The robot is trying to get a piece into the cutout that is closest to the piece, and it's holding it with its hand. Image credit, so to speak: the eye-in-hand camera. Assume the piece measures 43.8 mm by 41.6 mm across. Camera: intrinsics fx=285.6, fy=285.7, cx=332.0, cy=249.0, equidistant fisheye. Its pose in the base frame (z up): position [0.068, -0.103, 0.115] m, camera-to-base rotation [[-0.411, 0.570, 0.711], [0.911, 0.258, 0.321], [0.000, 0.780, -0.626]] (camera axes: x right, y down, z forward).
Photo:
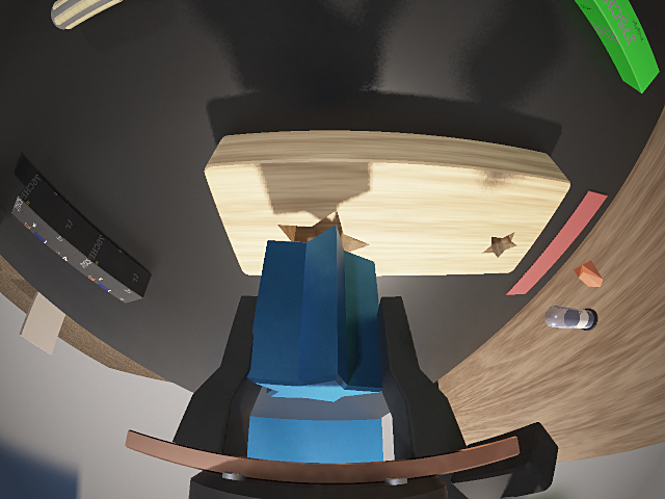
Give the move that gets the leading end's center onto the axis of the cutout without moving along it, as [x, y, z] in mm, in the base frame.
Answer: [14.6, 6.6, 0.0]
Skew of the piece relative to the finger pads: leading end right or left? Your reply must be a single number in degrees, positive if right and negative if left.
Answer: 0
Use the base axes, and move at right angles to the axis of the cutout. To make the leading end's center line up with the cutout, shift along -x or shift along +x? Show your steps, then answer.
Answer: Move right ≈ 1.0 mm, along [-0.36, 0.93, 0.00]
Move farther from the camera ≈ 16.0 mm, along [0.93, 0.36, 0.00]
x: 1.0 × -0.36 + 16.0 × 0.93 = 14.5 mm
So: +x
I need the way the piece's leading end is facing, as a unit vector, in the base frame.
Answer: [0.00, 0.00, -1.00]
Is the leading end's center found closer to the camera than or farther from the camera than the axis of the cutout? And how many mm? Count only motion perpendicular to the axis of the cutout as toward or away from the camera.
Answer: Closer, 16.0 mm
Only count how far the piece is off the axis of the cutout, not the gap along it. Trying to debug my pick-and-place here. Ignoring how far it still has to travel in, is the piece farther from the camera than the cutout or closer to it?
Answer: Closer
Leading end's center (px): [318, 259]
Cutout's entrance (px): [321, 244]
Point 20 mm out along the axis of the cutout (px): [319, 278]
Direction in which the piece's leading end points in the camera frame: [0.00, -0.78, 0.63]
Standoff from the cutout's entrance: 21.2 mm
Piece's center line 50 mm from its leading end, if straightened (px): [314, 382]
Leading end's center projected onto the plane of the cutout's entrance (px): [319, 222]
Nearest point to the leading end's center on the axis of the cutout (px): [319, 280]
